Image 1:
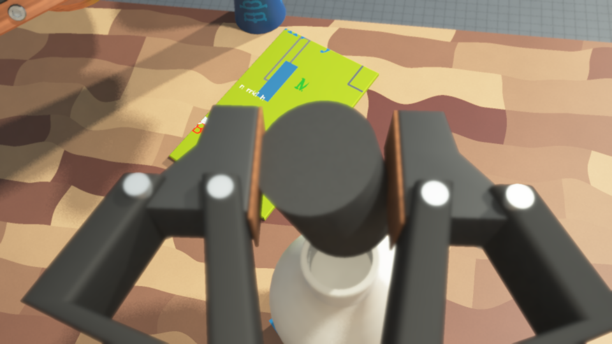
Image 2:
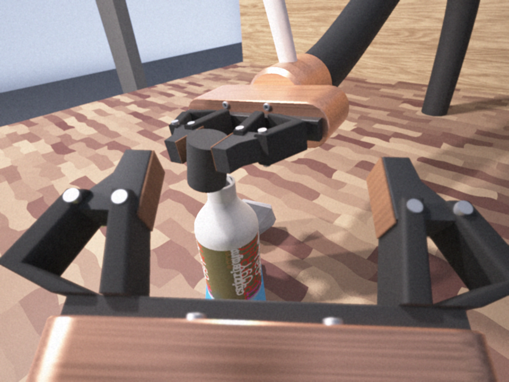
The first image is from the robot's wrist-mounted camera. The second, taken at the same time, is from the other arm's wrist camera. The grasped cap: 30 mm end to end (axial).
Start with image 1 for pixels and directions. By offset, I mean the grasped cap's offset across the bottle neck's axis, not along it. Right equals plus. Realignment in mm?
-3 mm
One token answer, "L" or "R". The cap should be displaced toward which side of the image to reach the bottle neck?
L
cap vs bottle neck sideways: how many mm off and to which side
3 mm, right
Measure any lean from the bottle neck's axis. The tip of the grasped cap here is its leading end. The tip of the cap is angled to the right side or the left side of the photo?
It is angled to the right side.
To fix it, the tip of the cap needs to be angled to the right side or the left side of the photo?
It needs to be angled to the left side.
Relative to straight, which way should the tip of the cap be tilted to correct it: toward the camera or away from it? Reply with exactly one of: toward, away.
toward
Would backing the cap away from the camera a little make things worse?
Yes
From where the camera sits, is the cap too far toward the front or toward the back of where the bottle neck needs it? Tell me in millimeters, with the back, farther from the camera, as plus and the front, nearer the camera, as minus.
+10 mm
